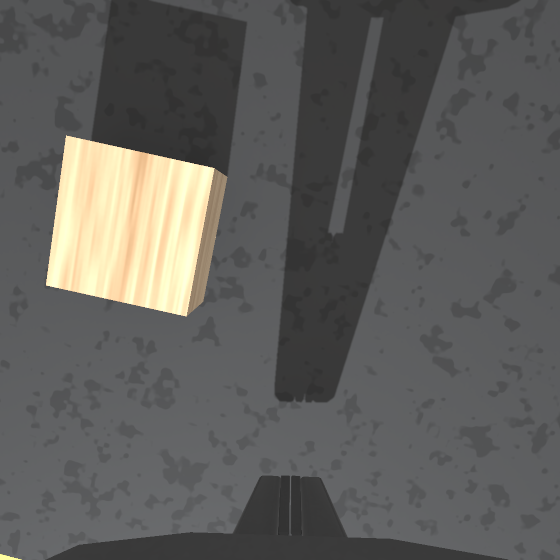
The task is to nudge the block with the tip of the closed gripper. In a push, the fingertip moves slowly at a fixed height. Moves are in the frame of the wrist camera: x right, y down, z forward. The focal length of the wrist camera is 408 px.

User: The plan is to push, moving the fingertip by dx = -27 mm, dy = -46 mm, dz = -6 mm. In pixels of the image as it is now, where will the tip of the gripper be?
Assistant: (149, 255)

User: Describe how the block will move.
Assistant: It slides along with almost no turn.
